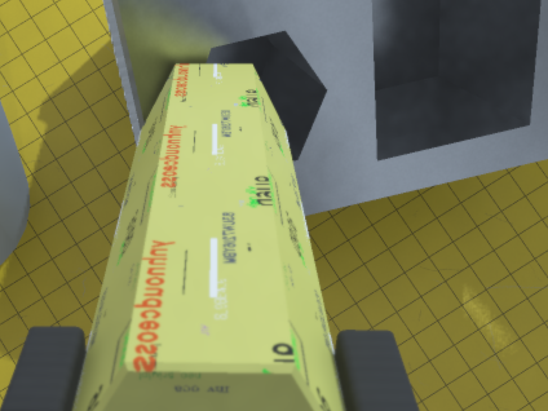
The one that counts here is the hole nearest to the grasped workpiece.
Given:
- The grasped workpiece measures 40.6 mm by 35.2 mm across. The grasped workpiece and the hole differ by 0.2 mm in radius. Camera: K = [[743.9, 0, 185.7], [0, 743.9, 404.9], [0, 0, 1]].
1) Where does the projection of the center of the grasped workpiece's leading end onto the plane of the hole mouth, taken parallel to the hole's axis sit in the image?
(210, 126)

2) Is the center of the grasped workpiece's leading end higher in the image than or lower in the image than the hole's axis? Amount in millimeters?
4.8 mm lower

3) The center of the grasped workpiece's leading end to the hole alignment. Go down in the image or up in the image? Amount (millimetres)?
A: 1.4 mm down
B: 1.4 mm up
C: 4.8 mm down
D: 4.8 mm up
D

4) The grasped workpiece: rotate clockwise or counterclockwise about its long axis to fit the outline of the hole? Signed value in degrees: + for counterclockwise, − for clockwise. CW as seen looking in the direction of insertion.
10.2

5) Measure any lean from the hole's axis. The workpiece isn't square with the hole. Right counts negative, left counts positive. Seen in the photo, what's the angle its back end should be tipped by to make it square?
-9.6°

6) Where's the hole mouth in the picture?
(256, 106)

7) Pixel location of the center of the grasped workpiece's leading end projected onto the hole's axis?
(260, 111)

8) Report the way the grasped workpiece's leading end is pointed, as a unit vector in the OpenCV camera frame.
[0.03, -0.62, 0.78]

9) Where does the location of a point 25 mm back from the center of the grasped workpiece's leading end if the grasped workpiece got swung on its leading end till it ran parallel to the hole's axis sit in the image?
(229, 158)

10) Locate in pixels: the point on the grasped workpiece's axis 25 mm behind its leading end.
(212, 163)

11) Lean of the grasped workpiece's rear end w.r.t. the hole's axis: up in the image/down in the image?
down

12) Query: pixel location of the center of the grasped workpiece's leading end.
(213, 130)
